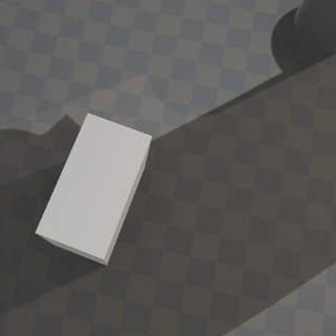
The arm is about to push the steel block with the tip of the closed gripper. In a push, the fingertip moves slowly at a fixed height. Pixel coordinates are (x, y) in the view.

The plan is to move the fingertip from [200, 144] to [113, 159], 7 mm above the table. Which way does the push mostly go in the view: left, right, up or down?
left

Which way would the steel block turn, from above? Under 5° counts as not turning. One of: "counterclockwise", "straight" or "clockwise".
counterclockwise
